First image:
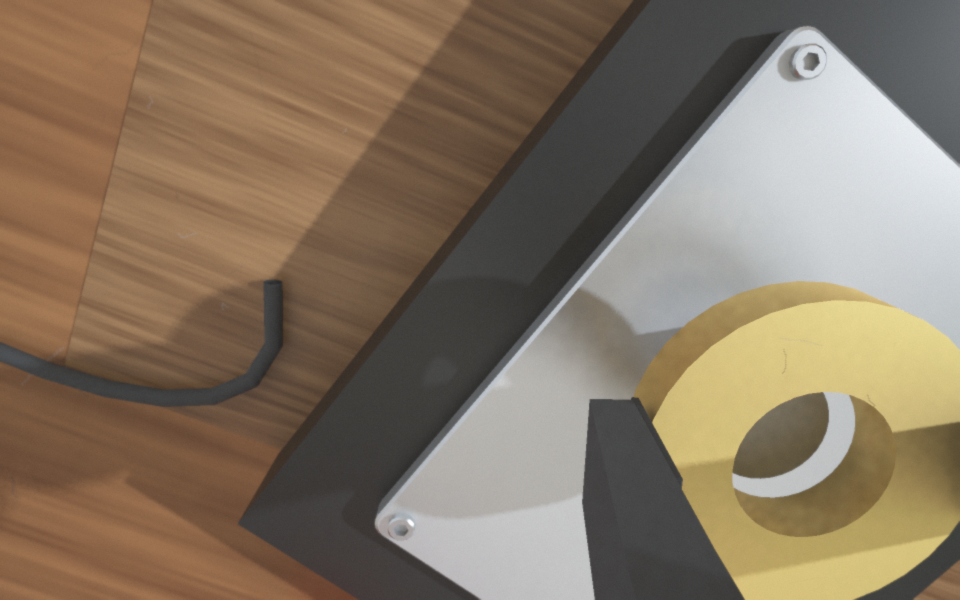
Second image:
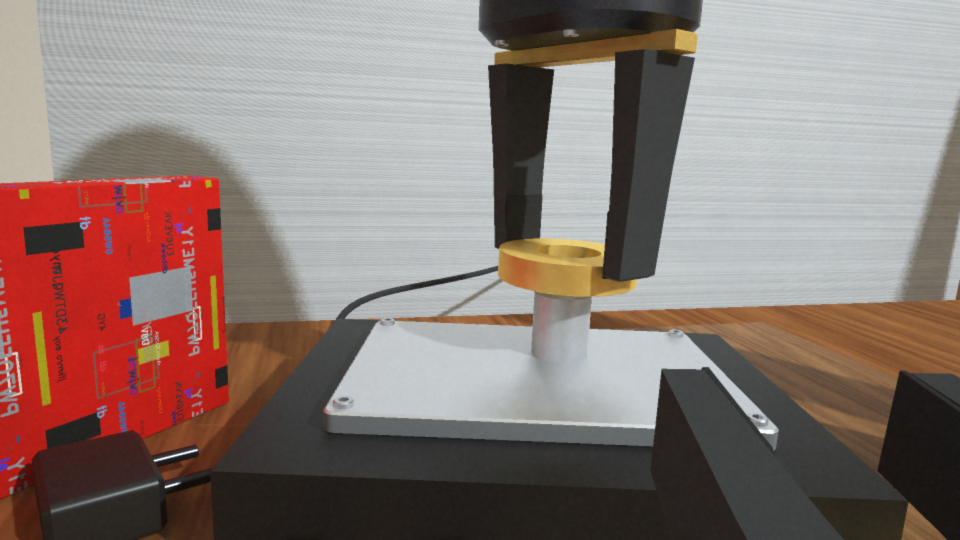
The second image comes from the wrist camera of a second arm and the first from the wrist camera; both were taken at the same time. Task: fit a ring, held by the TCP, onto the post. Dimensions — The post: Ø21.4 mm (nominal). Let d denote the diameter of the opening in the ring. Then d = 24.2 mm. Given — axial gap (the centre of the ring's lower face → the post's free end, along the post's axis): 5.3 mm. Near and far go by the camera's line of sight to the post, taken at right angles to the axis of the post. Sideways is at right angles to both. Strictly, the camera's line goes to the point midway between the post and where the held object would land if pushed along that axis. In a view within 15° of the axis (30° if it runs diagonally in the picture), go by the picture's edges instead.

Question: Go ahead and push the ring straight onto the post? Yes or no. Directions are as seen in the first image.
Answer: Yes. It's lined up and straight, so push it straight on.
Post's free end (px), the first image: [766, 423]
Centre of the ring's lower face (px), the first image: [780, 432]
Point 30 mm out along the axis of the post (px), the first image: [865, 533]
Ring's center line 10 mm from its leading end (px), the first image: [812, 465]
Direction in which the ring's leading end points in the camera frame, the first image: [-0.02, -0.28, 0.96]
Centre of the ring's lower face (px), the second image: [566, 278]
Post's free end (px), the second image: [563, 292]
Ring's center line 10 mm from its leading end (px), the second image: [568, 252]
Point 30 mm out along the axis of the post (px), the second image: [568, 213]
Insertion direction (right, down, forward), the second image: [-0.04, 0.98, 0.21]
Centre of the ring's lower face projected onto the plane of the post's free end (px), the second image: [565, 292]
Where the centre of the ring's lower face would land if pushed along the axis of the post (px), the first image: [767, 417]
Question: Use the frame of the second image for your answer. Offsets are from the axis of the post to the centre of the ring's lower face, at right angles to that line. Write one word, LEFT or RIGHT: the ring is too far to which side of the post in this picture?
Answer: RIGHT
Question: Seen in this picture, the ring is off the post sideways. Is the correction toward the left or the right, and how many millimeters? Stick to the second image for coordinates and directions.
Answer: Toward the left, 0.8 mm
